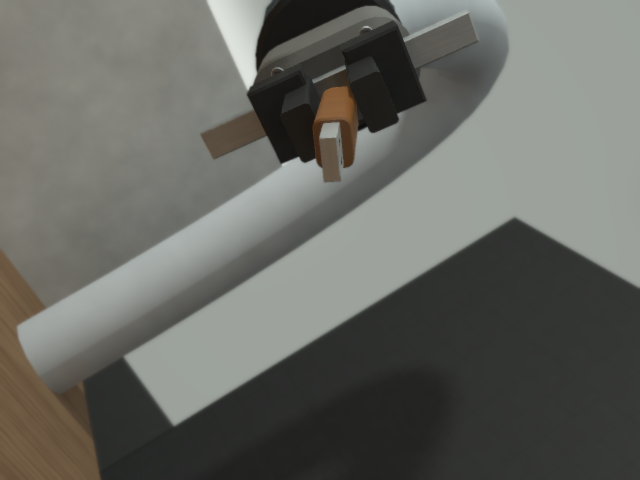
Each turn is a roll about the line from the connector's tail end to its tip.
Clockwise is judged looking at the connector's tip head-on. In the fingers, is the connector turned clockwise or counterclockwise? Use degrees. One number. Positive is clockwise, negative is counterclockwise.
18.3
